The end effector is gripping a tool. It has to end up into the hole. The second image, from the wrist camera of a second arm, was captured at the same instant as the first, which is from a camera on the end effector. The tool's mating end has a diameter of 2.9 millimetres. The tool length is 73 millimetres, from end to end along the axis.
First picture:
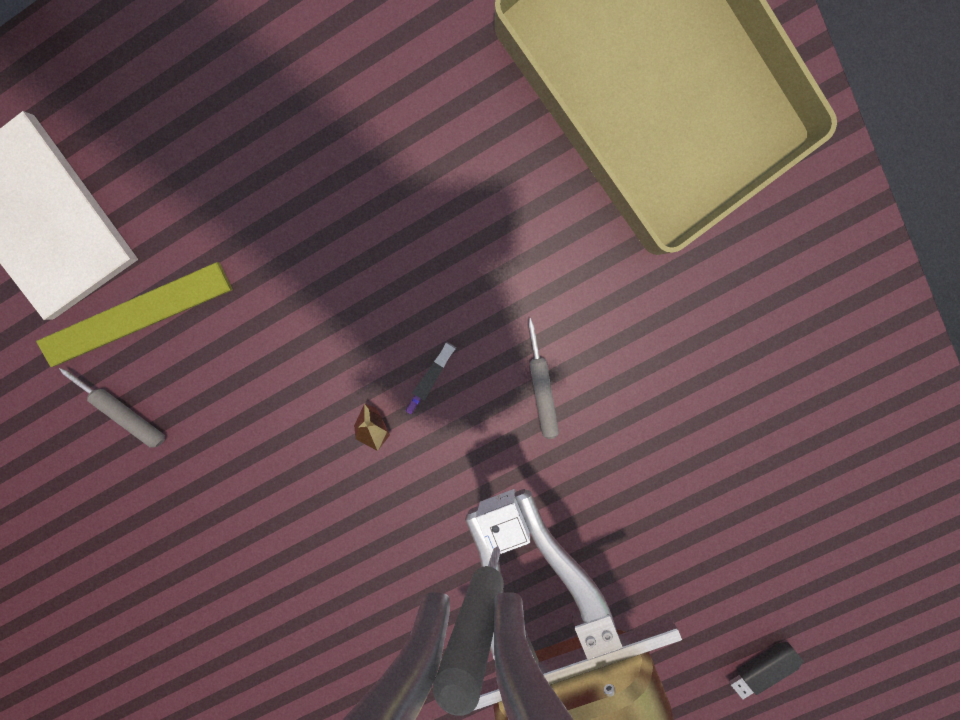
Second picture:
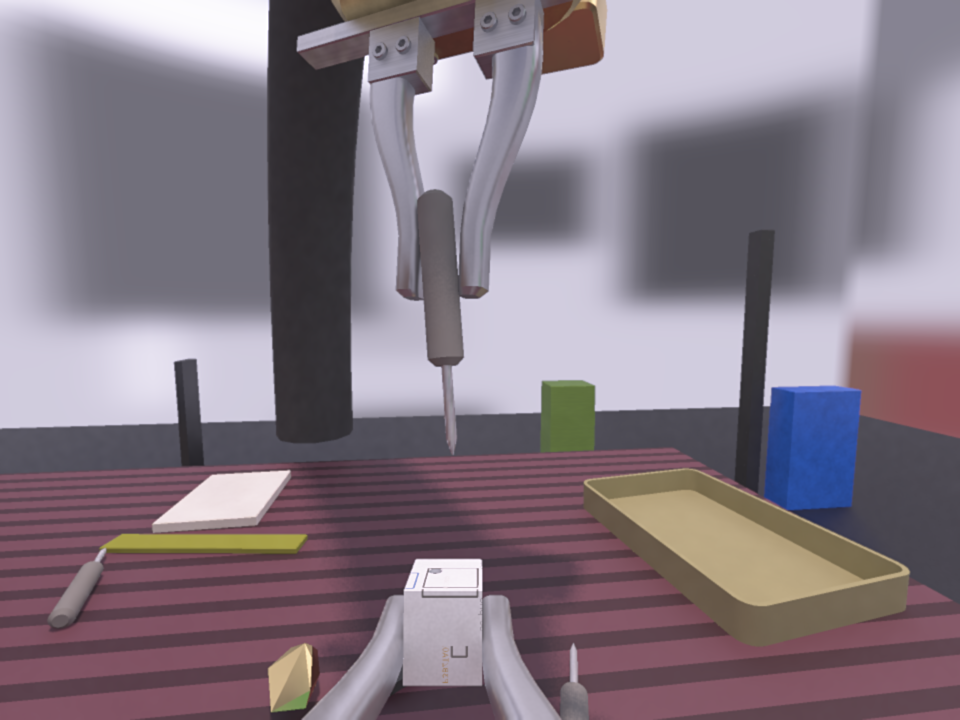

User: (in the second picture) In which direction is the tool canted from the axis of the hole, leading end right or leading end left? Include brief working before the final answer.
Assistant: Leading end at [452, 454]
50 mm back along its center line: [440, 274]
If it were straight, that would be at [453, 272]
The difference has a component of 13.4 px left
At about 3.6 px/mm, that's 13.4 / 3.6 = 3.7 mm
Its rear end leans asin(3.7 / 50) = 4° that way, so its leading end points right
Answer: Right

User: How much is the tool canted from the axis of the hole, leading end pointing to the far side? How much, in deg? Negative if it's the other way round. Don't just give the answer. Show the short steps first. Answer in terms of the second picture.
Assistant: If it were straight, the tool would be seen about 82° from end-on
It's seen about 83° from end-on
Its rear end leans 83 - 82 = 1° to the far side, so its leading end points to the near side
Answer: -1

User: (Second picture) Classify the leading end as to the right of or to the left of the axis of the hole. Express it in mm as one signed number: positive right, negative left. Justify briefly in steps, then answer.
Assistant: Leading end at [452, 454], hole at [435, 570]
Gap along the axis ≈ 28.8 mm
Pushed straight in, it lands at [452, 564]
Its miss has a component of 16.7 px right
Scale that way ≈ 3.85 px/mm
Offset = 16.7 / 3.85 = 4.3 mm
Answer: 4.3

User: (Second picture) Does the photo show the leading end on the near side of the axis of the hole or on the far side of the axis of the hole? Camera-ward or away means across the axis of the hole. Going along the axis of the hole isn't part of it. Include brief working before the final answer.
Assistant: The second picture: leading end at [452, 454], hole at [435, 570]
The first picture: leading end at [497, 546], hole at [495, 529]
Let g be the gap along the axis, d the offset away from the second picture's camera, and s the offset to the right in the second picture
s ≈ 4.3 mm
In the second picture it looks 28.0 mm out along the axis: 0.93 g + 0.37 d - 0.01 s = 28.0
In the first picture it looks 5.7 mm out along the axis: 0.37 g - 0.77 d - 0.52 s = 5.7
Solving: g = 28.8 mm, d = 3.5 mm
Answer: Far side
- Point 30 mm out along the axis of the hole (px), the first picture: [491, 561]
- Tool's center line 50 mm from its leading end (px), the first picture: [474, 629]
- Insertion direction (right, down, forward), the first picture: [0.08, -0.01, 1.00]
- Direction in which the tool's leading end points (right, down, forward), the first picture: [0.16, -0.01, 0.99]
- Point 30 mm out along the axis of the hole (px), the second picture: [436, 452]
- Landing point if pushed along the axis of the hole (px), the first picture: [500, 517]
